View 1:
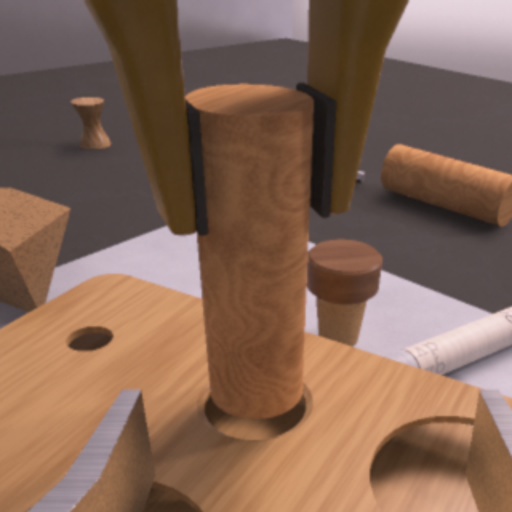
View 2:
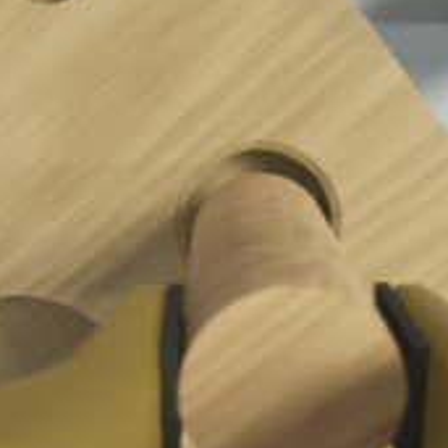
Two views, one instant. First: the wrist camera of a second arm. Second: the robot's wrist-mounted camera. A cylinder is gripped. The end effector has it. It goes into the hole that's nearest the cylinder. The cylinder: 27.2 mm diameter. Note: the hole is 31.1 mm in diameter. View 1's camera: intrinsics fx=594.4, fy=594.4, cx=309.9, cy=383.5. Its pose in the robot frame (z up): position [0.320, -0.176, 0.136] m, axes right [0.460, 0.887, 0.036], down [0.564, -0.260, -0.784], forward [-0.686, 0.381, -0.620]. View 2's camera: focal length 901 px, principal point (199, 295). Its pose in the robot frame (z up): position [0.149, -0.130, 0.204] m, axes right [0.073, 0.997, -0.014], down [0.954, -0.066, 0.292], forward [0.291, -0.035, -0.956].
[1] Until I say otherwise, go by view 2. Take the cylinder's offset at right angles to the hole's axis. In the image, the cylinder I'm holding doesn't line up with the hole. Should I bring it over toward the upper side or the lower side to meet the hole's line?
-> upper
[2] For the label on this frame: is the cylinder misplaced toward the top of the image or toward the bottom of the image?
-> Bottom
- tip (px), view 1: (256, 388)
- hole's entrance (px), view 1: (255, 401)
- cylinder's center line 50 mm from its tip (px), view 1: (252, 227)
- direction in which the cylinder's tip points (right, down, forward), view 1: [-0.04, 0.78, 0.62]
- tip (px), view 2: (258, 240)
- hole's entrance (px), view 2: (257, 224)
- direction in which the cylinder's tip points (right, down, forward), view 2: [0.01, -0.29, 0.96]
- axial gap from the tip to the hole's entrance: 6.3 mm
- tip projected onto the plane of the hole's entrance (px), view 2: (257, 232)
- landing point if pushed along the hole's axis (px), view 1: (257, 404)
